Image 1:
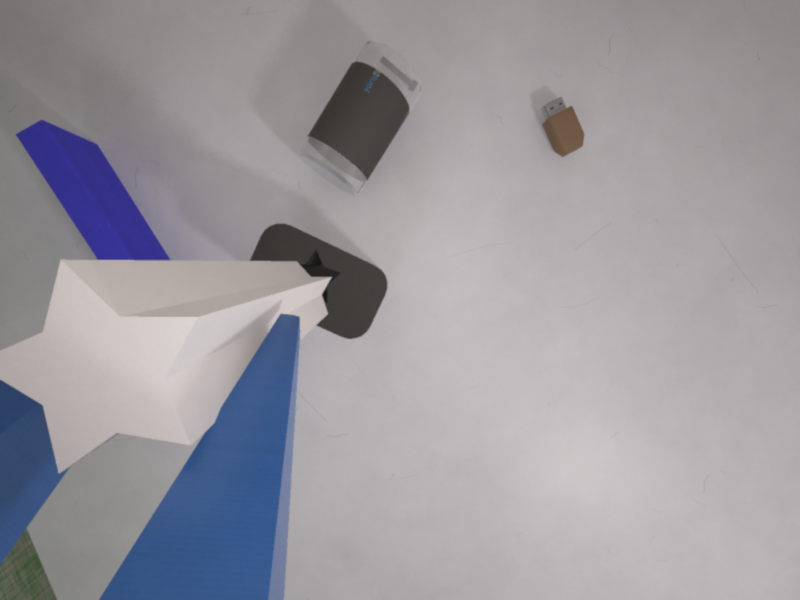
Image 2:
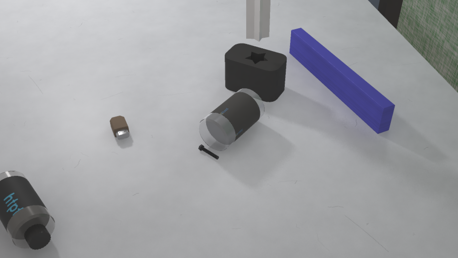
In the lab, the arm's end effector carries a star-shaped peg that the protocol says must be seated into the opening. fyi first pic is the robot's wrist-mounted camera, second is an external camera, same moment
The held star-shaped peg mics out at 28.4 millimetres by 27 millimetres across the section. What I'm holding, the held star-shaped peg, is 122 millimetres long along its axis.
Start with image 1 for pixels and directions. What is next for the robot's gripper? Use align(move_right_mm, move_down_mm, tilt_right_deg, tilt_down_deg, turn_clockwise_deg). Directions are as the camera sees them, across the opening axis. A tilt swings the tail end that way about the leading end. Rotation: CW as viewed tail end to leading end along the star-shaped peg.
align(-1.0, -6.5, -1, -2, 19)
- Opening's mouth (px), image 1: x=313, y=278
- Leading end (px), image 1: x=304, y=292
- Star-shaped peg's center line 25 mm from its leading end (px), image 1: x=290, y=298
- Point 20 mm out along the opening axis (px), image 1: x=304, y=278
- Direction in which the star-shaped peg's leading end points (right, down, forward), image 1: [-0.06, -0.12, 0.99]
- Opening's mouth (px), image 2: x=257, y=57
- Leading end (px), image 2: x=257, y=36
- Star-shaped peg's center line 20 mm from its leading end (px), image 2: x=257, y=20
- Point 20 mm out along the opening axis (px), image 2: x=257, y=43
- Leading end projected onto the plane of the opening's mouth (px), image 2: x=256, y=54
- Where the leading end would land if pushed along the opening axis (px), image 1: x=315, y=290

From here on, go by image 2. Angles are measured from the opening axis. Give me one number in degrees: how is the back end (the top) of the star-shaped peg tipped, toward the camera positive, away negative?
-2°

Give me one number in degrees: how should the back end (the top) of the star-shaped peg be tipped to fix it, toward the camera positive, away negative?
+2°
